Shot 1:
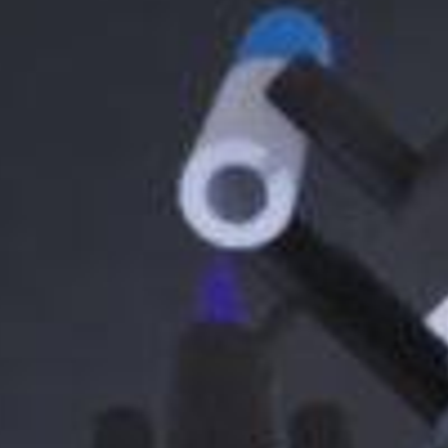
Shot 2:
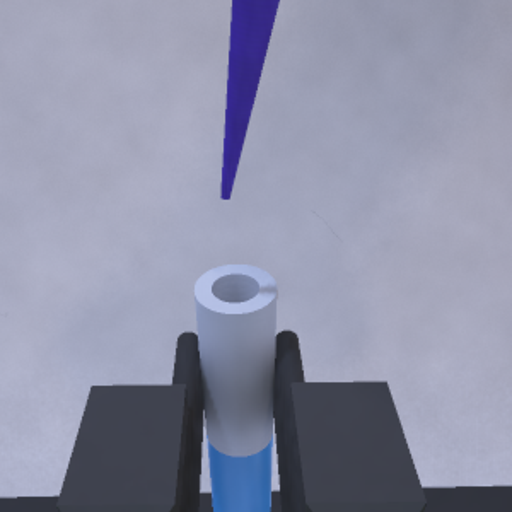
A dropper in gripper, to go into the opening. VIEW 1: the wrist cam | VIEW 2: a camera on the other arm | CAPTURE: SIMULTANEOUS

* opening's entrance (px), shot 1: (236, 194)
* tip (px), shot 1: (218, 259)
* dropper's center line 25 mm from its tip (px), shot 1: (219, 328)
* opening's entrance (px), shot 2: (235, 287)
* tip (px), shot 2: (225, 197)
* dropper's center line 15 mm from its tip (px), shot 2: (240, 95)
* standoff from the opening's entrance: 17.3 mm
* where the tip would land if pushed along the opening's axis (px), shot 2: (228, 291)
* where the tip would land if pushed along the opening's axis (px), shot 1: (237, 206)
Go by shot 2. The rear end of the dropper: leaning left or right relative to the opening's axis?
right
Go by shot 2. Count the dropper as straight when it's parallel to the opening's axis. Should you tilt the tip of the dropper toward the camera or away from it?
toward
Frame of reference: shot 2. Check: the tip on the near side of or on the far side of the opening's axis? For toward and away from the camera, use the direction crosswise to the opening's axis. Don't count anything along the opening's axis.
near side
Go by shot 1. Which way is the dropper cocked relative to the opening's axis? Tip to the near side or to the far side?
far side
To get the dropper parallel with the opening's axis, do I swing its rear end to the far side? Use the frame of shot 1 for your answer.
yes
